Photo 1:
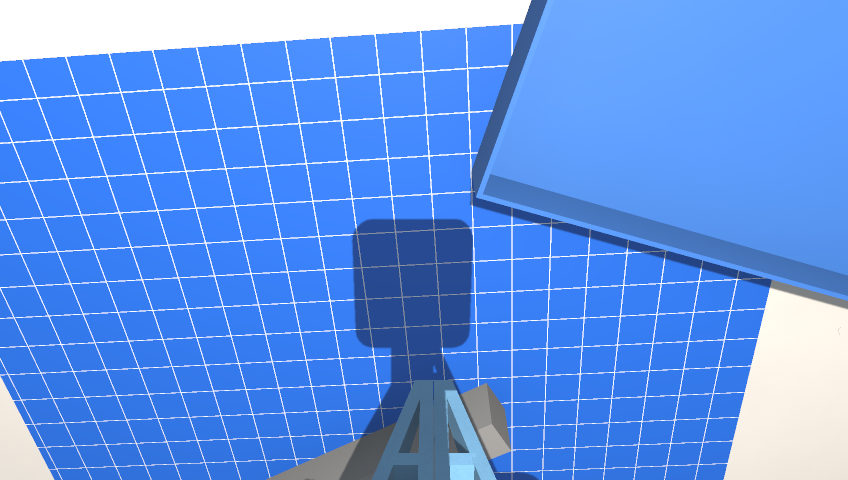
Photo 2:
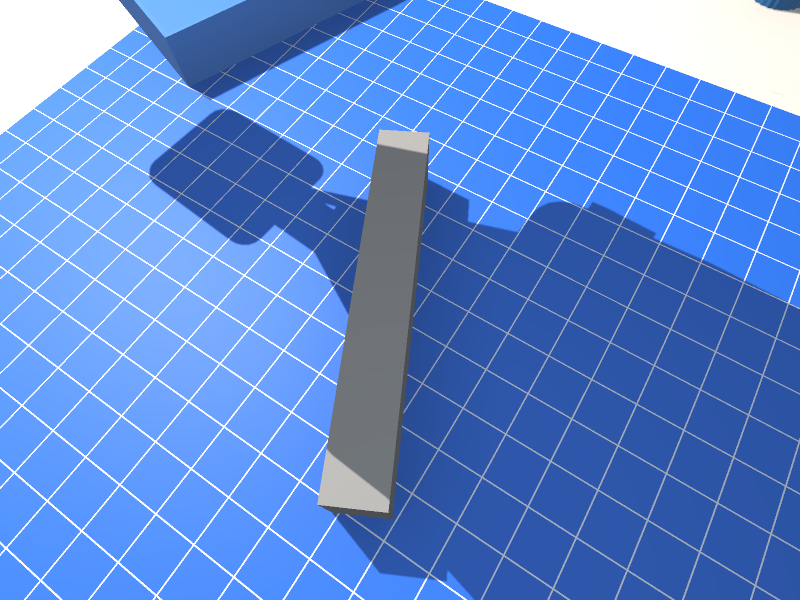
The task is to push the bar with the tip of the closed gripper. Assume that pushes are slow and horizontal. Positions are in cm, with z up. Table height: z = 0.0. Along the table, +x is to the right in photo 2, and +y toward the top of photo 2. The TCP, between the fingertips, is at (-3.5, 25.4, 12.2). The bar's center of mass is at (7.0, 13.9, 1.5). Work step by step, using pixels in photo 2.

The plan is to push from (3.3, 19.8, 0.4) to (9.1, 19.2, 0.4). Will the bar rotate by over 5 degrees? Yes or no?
Center of mass: (385, 304)
Path: (308, 201) to (434, 210)
Looking along the push, its line passes 5.5 cm left of the center of mass.
Pushing on the left turns it clockwise.
Answer: Yes
